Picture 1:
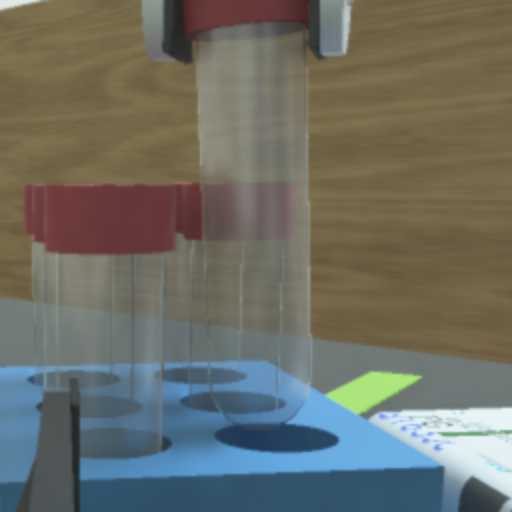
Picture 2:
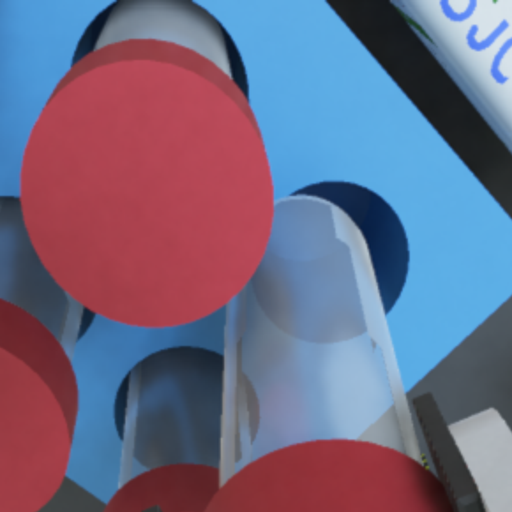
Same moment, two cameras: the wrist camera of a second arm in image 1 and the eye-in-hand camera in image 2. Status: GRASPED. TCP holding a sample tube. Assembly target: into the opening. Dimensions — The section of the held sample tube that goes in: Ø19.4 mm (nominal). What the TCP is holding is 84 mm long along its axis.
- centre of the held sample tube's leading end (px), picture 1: (260, 427)
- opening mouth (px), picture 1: (276, 437)
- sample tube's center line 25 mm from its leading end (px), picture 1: (257, 299)
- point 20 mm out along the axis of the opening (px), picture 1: (280, 332)
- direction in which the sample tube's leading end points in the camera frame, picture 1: [0.07, 0.97, 0.23]
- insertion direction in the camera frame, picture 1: [0.01, 0.97, 0.23]
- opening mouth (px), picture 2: (329, 266)
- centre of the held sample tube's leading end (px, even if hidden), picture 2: (296, 248)
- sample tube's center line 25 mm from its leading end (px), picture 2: (304, 321)
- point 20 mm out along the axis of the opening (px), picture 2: (347, 319)
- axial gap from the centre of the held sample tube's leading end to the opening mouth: 0.5 mm
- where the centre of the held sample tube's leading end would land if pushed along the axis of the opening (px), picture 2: (296, 247)
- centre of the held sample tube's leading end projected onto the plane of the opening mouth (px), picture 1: (260, 430)
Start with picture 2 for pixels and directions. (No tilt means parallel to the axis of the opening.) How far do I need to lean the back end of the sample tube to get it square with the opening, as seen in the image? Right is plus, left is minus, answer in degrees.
3°
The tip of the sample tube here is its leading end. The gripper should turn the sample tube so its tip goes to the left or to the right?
So the tip goes to the left.
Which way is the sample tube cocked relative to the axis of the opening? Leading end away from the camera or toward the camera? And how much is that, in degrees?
1° toward
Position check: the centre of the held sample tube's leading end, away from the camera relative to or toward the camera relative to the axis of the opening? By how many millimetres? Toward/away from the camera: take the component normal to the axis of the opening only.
4.3 mm toward
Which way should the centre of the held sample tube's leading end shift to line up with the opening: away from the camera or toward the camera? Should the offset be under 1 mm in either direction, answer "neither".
away
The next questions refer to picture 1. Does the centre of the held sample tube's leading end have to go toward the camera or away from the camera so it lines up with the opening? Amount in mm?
4.9 mm toward
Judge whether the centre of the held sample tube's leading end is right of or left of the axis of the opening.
left
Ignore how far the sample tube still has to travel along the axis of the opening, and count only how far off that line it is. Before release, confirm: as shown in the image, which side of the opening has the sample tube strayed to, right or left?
Left
